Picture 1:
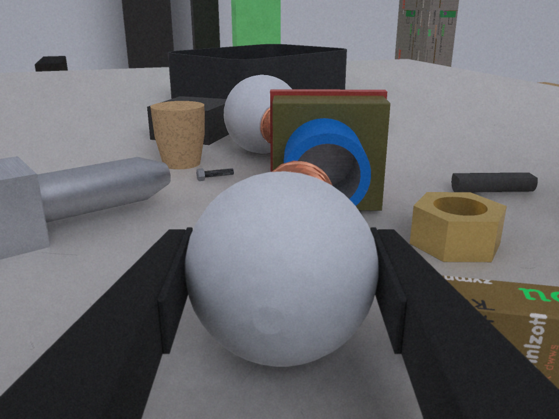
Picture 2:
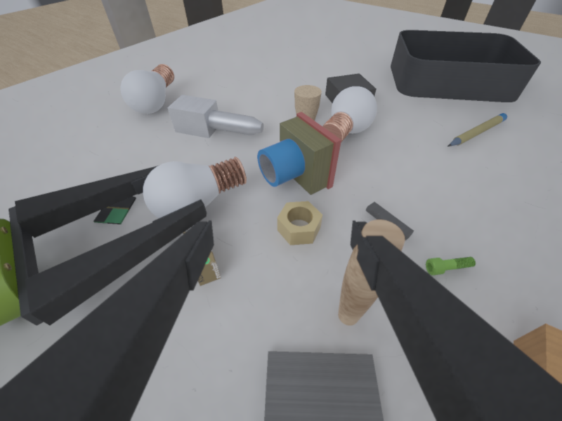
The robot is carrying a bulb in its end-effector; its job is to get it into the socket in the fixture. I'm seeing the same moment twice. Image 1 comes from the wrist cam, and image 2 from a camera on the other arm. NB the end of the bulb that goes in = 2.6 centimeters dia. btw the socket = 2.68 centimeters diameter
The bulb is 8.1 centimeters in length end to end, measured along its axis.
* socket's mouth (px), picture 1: [326, 176]
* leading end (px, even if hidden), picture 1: [299, 193]
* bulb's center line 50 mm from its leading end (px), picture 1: [284, 255]
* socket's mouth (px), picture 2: [267, 168]
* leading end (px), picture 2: [241, 170]
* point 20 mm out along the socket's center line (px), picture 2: [247, 177]
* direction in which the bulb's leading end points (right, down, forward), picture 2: [0.88, -0.36, 0.32]
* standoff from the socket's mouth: 20.3 mm
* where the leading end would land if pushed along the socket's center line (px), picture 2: [260, 162]
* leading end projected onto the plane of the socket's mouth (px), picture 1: [298, 176]

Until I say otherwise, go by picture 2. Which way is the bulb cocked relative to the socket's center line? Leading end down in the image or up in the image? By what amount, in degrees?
down, 4°

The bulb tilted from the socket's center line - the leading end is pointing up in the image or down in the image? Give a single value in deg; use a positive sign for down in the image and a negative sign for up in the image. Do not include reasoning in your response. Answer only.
4

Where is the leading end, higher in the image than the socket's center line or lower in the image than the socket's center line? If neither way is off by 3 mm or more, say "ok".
higher

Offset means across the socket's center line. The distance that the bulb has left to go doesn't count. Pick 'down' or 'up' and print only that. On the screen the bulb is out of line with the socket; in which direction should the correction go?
down

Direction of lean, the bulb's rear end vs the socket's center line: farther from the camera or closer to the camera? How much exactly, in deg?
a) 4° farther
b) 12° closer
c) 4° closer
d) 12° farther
a

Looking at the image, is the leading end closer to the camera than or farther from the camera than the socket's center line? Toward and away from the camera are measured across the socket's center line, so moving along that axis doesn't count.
farther

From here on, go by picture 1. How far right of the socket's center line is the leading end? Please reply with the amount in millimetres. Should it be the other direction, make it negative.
-11.2

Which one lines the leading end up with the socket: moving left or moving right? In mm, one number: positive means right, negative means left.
11.2
